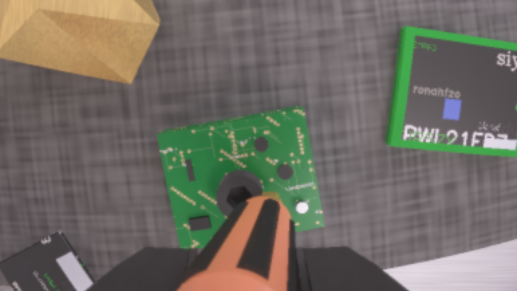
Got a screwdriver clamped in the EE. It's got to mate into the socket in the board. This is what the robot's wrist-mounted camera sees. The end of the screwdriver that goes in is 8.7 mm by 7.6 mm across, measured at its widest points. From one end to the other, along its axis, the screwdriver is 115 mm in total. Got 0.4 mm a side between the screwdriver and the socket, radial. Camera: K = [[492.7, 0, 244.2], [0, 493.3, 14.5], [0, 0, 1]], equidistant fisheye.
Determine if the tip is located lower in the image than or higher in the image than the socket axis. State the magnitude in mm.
Lower, 1.2 mm
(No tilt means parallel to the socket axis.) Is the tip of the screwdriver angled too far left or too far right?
Too far right
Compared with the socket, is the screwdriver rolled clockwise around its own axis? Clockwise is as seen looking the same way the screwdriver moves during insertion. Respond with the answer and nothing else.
Yes
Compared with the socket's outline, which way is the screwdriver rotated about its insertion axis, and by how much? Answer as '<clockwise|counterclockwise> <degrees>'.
clockwise 10.4
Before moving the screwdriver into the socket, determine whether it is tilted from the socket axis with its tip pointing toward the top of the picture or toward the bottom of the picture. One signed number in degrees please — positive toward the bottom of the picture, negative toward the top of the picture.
6.2
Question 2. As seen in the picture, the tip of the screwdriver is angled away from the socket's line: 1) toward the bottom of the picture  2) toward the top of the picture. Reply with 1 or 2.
1
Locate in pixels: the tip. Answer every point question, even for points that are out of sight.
(269, 202)
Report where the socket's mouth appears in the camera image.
(239, 198)
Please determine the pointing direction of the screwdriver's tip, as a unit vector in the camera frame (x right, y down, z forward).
[0.09, 0.23, 0.97]
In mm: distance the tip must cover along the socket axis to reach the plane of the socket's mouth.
Can't tell exactly when looking along the axis: roughly 0 to 5 mm. A look from the side would help.
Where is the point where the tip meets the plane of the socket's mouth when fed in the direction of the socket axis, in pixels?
(269, 201)
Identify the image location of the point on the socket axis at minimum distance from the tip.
(239, 198)
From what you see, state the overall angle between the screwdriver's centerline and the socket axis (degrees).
7.6 deg
